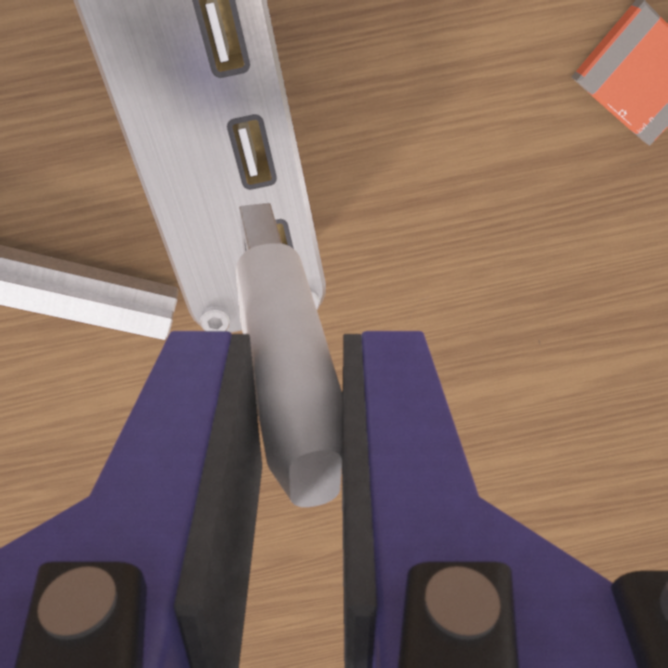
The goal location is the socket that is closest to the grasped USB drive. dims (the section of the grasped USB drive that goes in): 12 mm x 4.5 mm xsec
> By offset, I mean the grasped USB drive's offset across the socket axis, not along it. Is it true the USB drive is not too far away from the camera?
Yes
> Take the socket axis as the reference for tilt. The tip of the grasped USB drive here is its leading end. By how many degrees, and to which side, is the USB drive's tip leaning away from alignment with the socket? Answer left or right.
7 degrees, left
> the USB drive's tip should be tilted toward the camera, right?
no
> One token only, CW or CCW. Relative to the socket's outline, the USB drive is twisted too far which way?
CW
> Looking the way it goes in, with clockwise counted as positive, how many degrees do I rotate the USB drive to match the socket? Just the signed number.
-10
